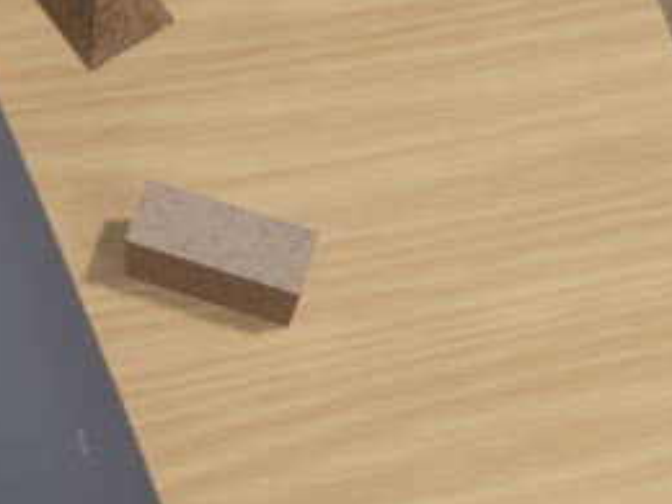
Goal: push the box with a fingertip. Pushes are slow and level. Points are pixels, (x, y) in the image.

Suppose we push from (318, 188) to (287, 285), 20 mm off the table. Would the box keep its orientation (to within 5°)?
No.
